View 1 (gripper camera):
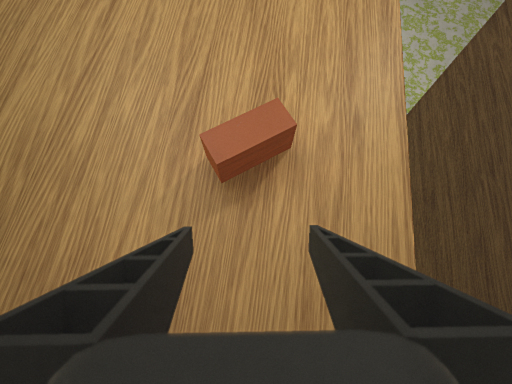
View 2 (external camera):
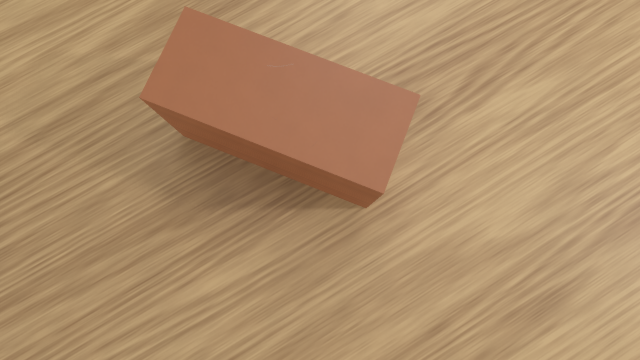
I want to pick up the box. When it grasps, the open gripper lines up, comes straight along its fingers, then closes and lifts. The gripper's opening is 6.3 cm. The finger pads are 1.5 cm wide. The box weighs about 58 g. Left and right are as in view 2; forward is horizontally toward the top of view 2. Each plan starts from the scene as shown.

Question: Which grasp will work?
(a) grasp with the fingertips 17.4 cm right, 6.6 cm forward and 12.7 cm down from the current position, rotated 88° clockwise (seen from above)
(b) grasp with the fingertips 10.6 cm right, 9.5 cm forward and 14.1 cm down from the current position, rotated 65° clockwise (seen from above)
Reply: (b)
